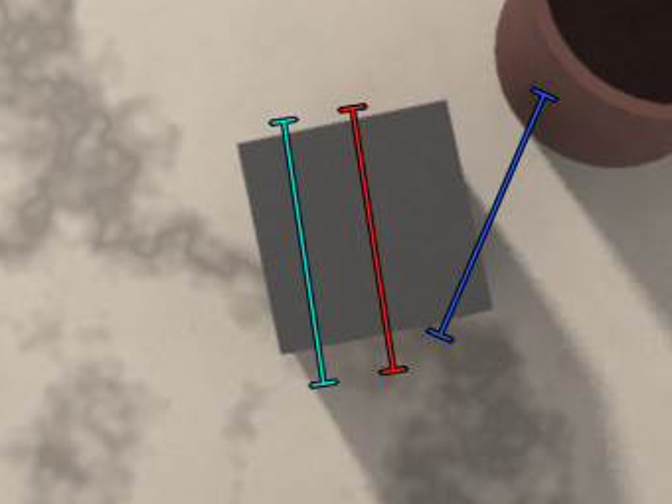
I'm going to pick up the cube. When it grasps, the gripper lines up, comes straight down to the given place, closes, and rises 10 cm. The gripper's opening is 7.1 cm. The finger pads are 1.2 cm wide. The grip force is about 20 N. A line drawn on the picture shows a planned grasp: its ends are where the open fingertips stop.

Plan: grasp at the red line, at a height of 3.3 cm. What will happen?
It's held firmly, and lifts cleanly.
